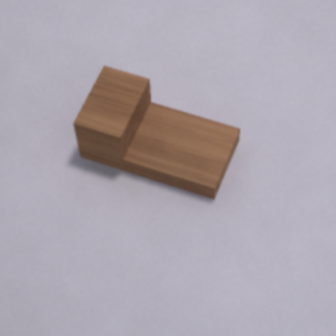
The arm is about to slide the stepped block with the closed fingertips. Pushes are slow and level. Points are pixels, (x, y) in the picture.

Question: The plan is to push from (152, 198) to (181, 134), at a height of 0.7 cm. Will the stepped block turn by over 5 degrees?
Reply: Yes
